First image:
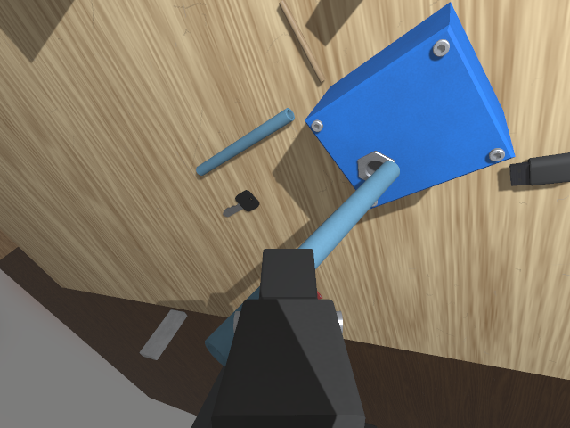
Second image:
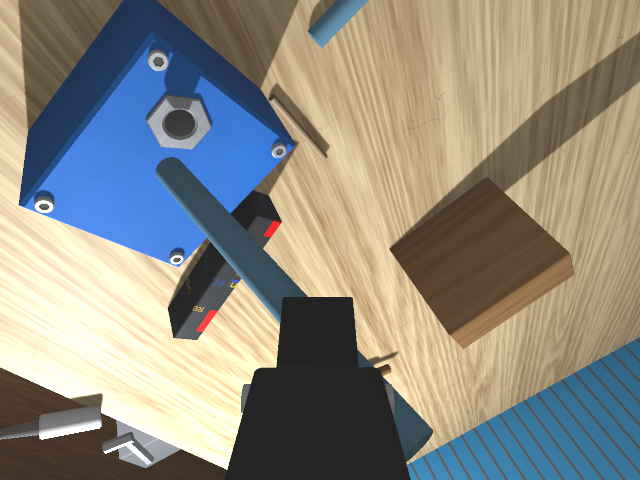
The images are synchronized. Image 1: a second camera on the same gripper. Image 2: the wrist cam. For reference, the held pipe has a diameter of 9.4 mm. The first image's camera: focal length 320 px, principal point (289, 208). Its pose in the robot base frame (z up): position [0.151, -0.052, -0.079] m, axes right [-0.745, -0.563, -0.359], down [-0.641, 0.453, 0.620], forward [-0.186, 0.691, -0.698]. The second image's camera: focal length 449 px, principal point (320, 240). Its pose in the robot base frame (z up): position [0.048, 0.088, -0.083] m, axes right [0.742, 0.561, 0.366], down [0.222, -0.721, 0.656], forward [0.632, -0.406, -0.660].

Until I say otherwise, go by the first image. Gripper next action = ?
Tilt the held pipe's tail end 16° to the right, pivoting on its leading end. Move the held pipe 6.8 mm to the left and 9.3 mm away from the viewer. Then push it straight in.
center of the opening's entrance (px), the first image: (375, 169)
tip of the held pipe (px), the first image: (390, 170)
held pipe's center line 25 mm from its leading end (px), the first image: (365, 196)
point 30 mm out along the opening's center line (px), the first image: (364, 205)
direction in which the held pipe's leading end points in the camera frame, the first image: [0.61, -0.51, 0.61]
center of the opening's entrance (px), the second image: (180, 124)
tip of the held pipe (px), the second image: (169, 169)
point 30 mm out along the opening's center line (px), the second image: (197, 175)
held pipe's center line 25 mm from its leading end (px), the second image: (206, 211)
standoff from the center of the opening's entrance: 11.2 mm
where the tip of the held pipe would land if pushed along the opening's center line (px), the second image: (164, 151)
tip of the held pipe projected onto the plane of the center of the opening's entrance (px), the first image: (393, 158)
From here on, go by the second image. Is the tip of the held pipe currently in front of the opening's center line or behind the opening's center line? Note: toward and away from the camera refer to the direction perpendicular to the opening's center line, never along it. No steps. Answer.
behind
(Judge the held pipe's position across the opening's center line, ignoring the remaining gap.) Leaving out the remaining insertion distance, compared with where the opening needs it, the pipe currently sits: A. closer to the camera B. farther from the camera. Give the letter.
B
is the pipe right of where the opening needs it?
no
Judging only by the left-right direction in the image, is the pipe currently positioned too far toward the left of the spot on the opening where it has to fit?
Yes
